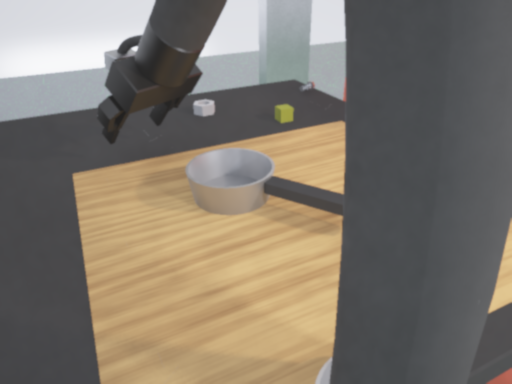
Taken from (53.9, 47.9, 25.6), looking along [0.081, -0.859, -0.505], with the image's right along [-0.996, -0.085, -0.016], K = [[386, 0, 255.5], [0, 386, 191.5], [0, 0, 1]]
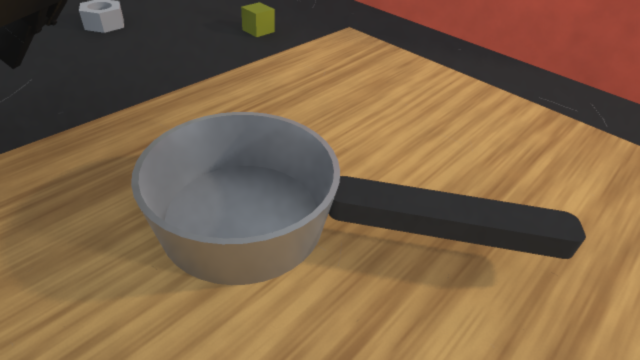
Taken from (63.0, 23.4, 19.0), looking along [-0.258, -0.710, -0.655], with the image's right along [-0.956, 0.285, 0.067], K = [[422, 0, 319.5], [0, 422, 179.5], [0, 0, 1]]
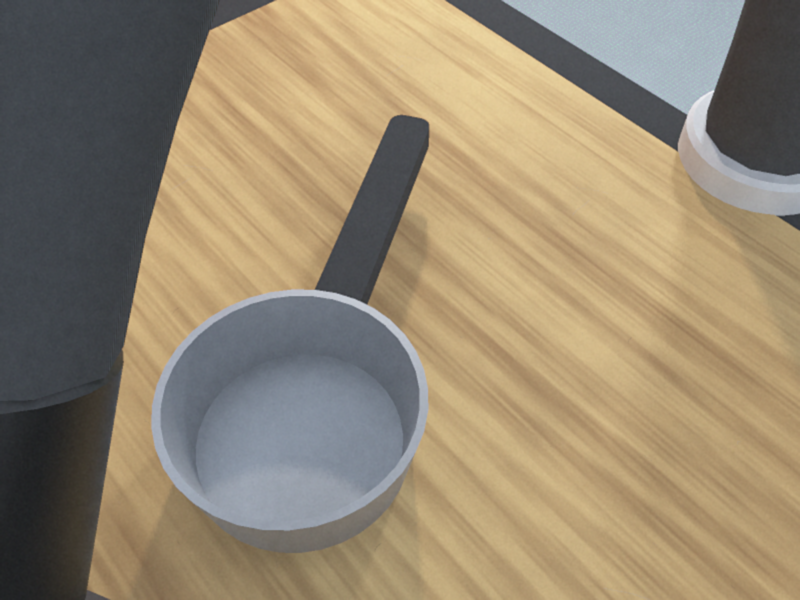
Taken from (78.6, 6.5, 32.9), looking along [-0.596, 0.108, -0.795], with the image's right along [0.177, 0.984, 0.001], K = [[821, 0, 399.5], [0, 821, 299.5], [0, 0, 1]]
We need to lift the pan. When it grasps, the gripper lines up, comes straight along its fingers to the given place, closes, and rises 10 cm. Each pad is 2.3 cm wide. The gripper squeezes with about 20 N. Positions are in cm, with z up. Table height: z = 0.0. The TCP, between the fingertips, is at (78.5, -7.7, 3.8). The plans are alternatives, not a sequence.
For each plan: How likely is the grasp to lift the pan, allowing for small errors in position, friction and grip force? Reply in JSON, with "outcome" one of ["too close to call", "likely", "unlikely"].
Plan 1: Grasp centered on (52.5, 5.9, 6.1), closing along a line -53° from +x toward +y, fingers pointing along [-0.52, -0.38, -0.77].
{"outcome": "unlikely"}
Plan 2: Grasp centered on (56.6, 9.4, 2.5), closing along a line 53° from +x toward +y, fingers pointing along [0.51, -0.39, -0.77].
{"outcome": "likely"}
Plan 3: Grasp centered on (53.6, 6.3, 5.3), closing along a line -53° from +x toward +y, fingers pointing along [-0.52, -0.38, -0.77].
{"outcome": "unlikely"}
